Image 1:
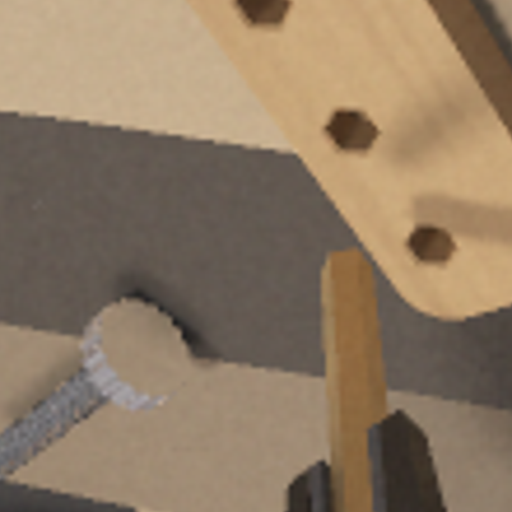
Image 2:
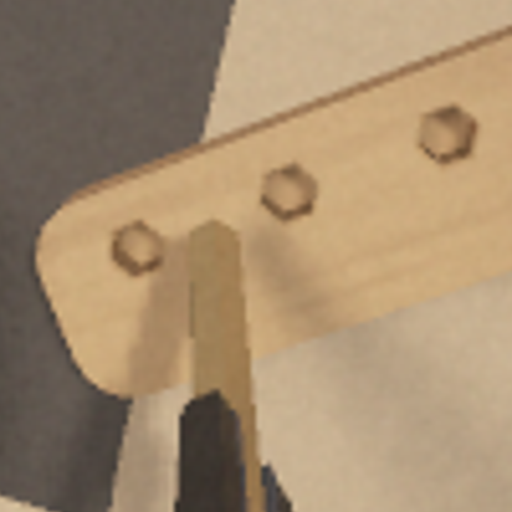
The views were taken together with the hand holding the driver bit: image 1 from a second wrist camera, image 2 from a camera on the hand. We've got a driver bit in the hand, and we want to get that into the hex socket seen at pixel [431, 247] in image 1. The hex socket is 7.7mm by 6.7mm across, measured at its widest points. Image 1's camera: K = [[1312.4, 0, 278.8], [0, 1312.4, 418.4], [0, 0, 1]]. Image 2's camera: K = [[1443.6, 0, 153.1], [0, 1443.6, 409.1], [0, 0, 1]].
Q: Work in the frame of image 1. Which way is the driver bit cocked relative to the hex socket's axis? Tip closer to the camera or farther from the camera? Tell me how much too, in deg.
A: farther, 14°

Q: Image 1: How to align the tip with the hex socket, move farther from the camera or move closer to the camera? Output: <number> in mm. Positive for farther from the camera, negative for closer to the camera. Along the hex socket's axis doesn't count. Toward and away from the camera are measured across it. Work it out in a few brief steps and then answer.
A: Image 1: tip at (346, 268), hex socket at (431, 247)
Image 2: tip at (212, 241), hex socket at (137, 250)
Let g be the gap along the axis, d the offset away from image 1's camera, and s the offset to the right in image 1
s ≈ -10.2 mm
In image 1 it looks 5.9 mm out along the axis: 0.64 g + 0.77 d + 0.03 s = 5.9
In image 2 it looks 7.5 mm across the axis (right is positive): -1.0 d + 0.04 s = 7.5
Solving: g = 19.2 mm, d = -7.9 mm
=> 7.9

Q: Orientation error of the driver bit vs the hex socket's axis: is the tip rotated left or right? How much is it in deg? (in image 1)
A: left, 13°

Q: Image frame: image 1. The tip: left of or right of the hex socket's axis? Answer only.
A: left

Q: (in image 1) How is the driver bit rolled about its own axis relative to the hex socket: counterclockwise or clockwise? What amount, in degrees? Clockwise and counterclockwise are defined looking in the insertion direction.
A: counterclockwise, 6°
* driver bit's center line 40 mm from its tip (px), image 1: (361, 457)
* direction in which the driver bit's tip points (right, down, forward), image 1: [0.00, -0.60, 0.80]
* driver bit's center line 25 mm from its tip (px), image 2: (220, 361)
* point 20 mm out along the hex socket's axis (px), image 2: (117, 287)
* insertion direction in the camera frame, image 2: [0.11, -0.33, 0.94]
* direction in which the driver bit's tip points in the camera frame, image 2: [0.00, -0.60, 0.80]
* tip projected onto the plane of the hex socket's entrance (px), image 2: (223, 210)
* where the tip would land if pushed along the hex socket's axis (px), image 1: (378, 183)
